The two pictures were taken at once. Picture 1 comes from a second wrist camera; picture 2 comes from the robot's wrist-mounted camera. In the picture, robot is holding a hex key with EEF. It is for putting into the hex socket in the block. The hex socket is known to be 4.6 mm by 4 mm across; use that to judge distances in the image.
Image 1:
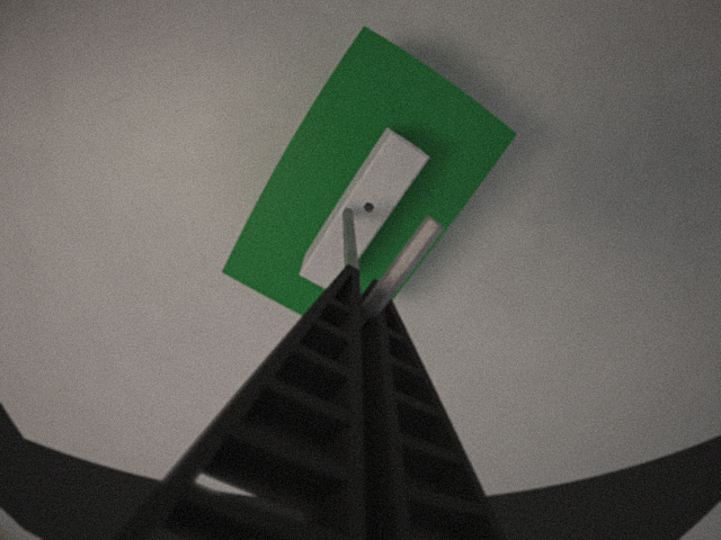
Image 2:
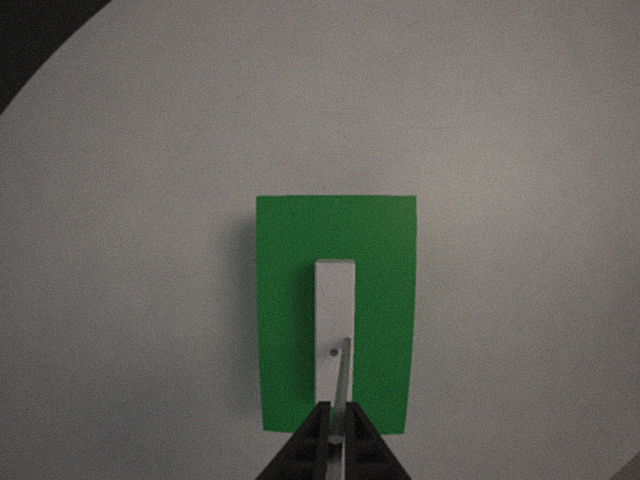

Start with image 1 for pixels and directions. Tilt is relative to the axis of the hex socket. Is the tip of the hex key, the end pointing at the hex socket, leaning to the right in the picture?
No

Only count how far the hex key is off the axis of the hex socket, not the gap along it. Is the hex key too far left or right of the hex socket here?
left

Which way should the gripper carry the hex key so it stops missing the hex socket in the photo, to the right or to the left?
It should carry it to the right.

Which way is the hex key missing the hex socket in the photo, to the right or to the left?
It's missing it to the left.

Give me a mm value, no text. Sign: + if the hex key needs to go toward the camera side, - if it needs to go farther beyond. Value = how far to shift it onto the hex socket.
2.1
